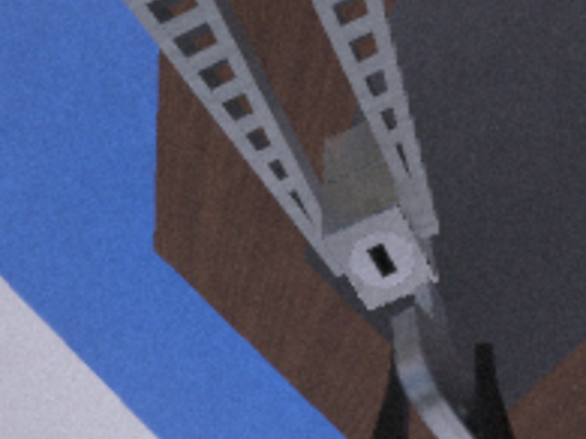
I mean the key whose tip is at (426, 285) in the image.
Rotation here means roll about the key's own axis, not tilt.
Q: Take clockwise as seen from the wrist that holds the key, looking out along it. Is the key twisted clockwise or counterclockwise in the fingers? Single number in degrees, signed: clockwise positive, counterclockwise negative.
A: -30
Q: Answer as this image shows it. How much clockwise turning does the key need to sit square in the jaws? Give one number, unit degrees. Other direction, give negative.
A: 30
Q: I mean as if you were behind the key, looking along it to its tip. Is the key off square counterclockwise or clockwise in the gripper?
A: counterclockwise
